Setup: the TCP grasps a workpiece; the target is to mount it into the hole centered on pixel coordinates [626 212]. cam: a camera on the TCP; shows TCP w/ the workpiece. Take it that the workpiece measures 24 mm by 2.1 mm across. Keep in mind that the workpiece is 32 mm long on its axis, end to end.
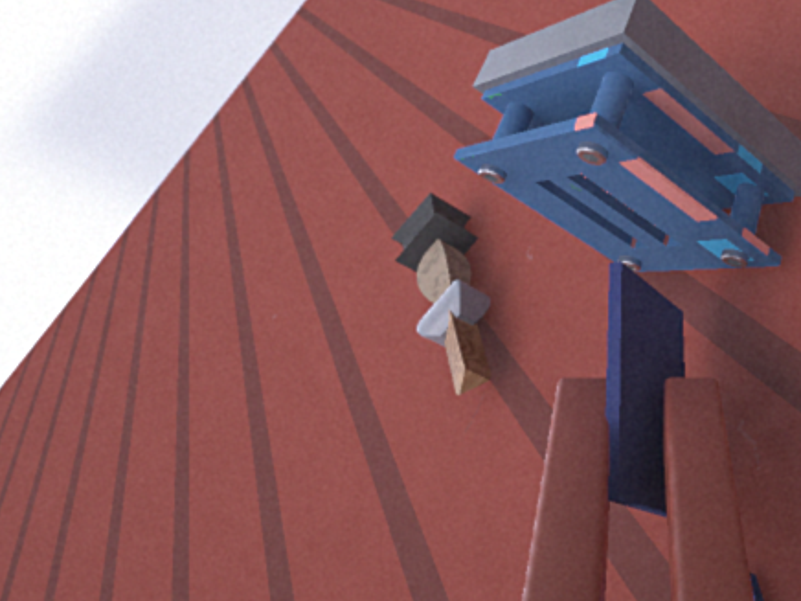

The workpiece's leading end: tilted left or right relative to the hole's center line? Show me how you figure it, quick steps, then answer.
Leading end at [648, 288]
30 mm back along its center line: [650, 494]
If it were straight, that would be at [590, 486]
The difference has a component of 58.4 px right
At about 7.11 px/mm, that's 58.4 / 7.11 = 8.2 mm
Its back end leans asin(8.2 / 30) = 16° that way, so its leading end points left
Answer: left

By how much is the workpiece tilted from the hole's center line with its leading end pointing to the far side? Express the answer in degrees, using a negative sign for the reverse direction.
6

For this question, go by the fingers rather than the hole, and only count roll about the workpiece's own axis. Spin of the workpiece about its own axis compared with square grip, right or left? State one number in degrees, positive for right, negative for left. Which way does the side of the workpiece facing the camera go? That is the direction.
-26

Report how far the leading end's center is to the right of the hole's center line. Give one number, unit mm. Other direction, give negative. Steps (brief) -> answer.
Leading end at [648, 288], hole at [626, 212]
Gap along the axis ≈ 11.3 mm
Pushed straight in, it lands at [666, 225]
Its miss has a component of 42.1 px right
Scale that way ≈ 5.85 px/mm
Offset = 42.1 / 5.85 = 7.2 mm
Answer: 7.2

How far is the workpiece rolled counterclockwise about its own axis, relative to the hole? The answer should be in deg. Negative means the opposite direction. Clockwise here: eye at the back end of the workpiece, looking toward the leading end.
-17

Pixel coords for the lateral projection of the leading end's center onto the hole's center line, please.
[606, 274]
